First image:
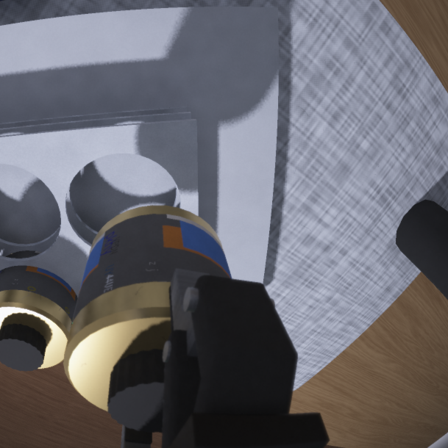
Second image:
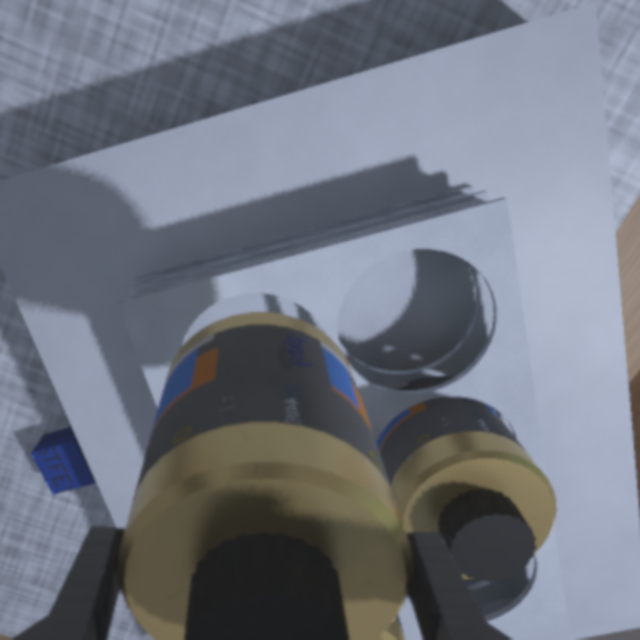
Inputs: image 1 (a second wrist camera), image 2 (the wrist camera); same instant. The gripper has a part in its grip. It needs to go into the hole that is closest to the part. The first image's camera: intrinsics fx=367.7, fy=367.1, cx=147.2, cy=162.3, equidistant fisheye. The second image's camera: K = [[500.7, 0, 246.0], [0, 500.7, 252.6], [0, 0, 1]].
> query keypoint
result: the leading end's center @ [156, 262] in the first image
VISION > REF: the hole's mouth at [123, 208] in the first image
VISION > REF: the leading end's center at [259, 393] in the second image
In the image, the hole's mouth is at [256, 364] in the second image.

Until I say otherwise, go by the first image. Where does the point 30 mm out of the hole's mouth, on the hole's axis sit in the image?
[123, 237]
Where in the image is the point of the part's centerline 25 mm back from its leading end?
[157, 299]
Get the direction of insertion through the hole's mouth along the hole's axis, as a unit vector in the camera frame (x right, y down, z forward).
[-0.06, -0.36, 0.93]
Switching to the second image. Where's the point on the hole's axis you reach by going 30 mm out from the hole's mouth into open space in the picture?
[256, 406]
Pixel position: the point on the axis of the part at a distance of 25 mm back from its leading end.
[261, 449]
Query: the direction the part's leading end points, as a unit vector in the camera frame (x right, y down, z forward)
[0.01, -0.35, 0.94]
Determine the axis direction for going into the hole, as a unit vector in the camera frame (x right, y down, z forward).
[0.01, -0.28, 0.96]
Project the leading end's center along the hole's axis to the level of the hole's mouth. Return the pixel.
[258, 331]
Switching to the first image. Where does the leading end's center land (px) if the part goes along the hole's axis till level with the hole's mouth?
[149, 213]
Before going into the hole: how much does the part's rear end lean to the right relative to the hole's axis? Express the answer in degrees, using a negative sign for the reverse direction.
-4
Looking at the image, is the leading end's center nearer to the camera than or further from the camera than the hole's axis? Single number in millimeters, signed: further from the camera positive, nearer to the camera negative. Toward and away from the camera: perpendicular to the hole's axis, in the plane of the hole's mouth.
4.6
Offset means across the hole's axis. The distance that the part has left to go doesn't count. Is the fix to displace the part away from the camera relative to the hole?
No
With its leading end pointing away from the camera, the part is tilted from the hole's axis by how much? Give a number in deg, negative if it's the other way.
1
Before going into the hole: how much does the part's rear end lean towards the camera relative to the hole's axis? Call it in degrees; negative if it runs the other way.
1
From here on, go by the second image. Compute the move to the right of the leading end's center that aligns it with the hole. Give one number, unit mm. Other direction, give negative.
-1.0
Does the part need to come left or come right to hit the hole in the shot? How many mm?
Left, 1.0 mm
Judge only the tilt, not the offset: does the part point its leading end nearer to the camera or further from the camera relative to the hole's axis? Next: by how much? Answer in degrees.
4 degrees nearer
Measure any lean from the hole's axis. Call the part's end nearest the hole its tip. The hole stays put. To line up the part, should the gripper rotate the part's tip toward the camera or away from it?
Rotate the tip 4° away from the camera.
